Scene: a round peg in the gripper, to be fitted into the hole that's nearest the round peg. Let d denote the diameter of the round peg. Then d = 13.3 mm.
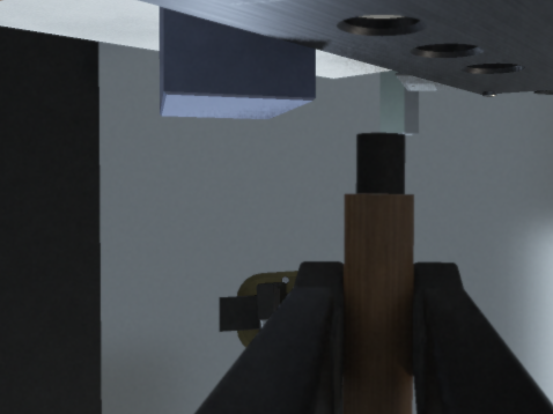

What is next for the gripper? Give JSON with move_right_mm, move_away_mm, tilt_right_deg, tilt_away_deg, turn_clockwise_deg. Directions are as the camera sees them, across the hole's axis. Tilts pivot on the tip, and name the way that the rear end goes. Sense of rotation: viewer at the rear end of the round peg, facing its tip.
{"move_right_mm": 0.3, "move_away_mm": -0.3, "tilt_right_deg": 0, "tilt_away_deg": 2, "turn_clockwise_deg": 0}
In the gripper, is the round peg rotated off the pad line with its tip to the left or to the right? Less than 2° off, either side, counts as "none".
none
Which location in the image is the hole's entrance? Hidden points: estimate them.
(381, 26)
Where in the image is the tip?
(379, 194)
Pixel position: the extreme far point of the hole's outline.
(381, 34)
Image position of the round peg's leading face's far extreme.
(379, 193)
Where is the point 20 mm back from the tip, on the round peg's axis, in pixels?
(378, 299)
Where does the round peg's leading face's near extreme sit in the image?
(379, 194)
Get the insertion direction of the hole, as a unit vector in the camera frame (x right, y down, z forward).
[0.00, -1.00, -0.03]
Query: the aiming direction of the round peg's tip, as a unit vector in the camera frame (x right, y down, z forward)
[0.01, -1.00, 0.00]
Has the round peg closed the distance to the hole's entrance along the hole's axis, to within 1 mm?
no
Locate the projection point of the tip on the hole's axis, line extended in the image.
(380, 194)
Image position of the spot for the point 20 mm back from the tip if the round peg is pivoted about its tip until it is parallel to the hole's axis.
(378, 298)
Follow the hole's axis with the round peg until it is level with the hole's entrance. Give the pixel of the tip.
(380, 26)
